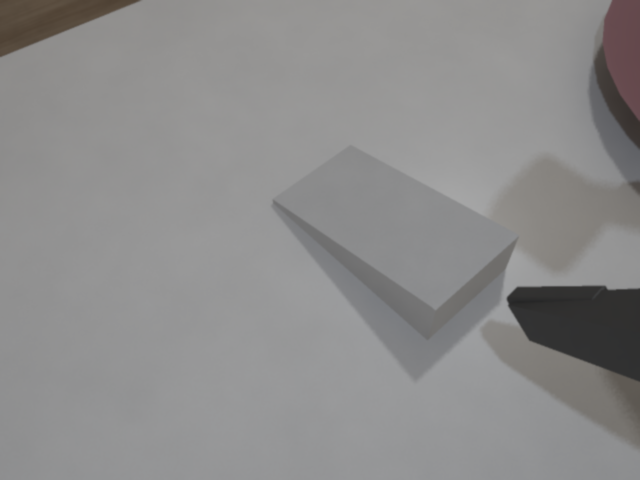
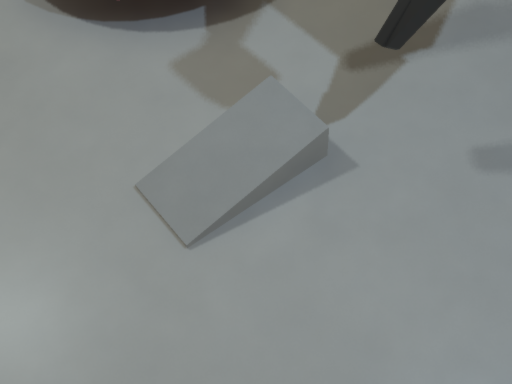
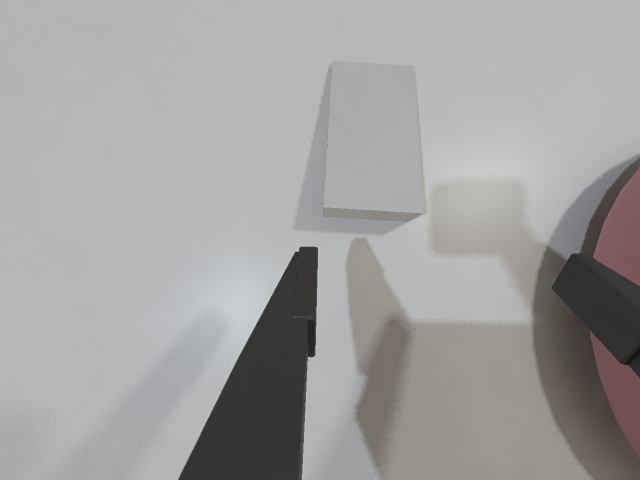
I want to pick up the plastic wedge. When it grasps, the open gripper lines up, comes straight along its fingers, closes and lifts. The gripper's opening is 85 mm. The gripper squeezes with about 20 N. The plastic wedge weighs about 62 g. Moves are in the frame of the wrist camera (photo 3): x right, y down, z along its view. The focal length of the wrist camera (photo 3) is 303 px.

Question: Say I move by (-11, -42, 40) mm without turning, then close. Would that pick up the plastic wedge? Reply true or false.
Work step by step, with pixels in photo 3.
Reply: Open fingertips: (296, 170) and (472, 174)
Their height above the table: 33 mm
Way in: clear.
Between the pads: nothing. They close 8 mm to the side of it.
Answer: false
